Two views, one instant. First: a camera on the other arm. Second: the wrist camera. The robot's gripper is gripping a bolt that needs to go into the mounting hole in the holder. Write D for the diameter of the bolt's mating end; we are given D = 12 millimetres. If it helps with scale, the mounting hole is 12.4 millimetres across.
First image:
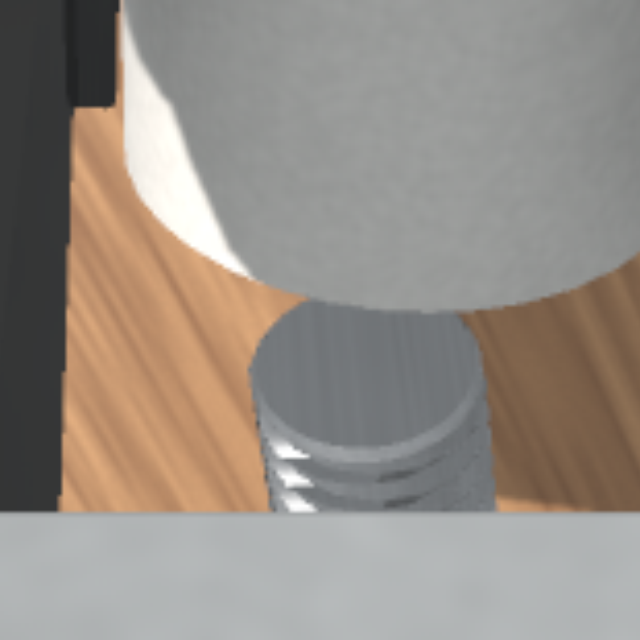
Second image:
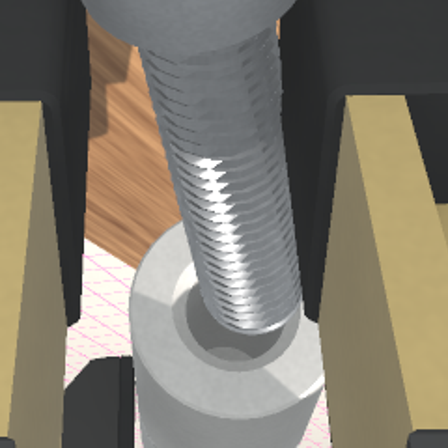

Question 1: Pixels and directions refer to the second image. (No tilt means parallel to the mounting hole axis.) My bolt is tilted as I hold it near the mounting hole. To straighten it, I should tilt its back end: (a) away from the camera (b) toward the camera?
b

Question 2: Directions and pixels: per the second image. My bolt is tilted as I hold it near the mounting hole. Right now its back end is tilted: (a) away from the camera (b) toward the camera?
a

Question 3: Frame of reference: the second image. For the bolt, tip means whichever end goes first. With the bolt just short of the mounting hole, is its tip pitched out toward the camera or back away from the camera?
Out toward the camera

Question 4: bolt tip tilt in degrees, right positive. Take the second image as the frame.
9.2

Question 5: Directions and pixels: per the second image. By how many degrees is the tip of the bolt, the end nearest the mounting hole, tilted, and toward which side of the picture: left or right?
9.2° to the right

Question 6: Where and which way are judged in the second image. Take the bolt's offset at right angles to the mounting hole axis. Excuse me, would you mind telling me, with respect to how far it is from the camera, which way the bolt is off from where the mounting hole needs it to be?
Too near the camera

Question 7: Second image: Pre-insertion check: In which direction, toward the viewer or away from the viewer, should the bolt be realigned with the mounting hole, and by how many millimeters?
Away from the viewer, 1.2 mm

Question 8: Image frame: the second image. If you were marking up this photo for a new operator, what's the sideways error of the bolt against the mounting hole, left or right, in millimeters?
Right, 1.7 mm
